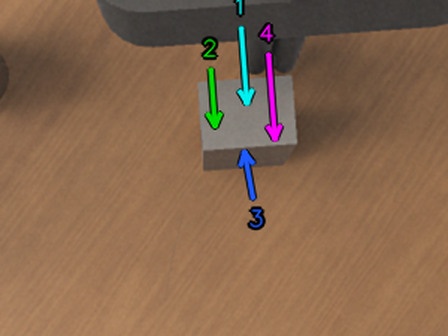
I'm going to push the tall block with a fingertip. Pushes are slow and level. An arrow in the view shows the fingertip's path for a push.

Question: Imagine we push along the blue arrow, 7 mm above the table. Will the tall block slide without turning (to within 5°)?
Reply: Yes.

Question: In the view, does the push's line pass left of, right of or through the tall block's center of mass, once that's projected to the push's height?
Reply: Through it

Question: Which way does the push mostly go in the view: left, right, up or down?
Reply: up

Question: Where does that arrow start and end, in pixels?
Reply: From [253, 198] to [244, 152]
